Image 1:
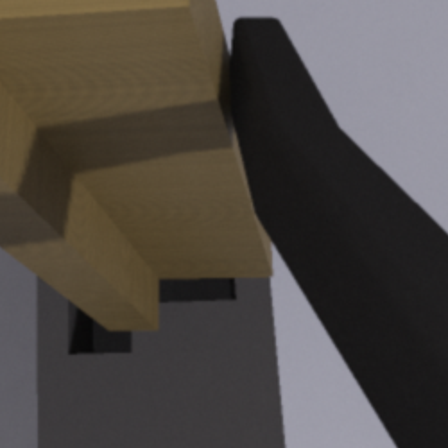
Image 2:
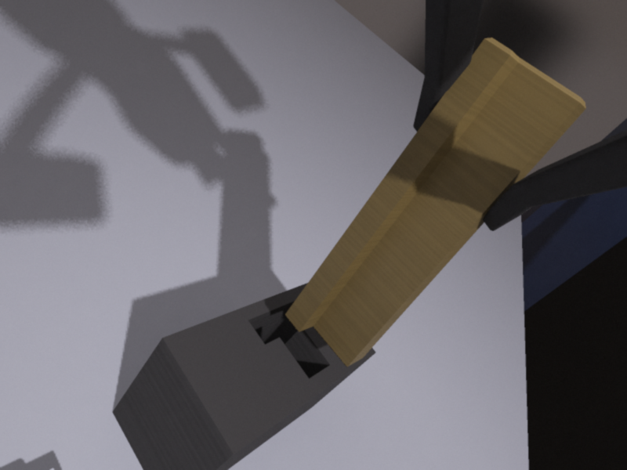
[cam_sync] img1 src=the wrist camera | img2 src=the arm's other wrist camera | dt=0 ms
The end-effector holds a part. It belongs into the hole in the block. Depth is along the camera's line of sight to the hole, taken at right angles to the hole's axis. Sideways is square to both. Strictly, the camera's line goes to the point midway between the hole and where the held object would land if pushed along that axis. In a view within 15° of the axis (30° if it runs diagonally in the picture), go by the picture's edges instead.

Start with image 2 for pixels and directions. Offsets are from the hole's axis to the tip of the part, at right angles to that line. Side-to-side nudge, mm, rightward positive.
-8.3 mm

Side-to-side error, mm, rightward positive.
8.3 mm

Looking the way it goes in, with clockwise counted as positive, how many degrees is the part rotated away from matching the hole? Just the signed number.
+2.4

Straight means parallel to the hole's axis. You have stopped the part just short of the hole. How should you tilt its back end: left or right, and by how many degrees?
Right, 5.2°

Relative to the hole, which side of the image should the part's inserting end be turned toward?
Left

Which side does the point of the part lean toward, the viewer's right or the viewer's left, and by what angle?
The viewer's right, 5.2°

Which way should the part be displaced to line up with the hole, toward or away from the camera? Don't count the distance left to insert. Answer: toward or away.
away

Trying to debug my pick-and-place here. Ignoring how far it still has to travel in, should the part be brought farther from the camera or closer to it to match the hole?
Farther

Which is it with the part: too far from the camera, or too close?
Too close to the camera, 1.4 mm.

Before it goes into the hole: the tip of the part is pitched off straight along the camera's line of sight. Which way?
Toward the lens
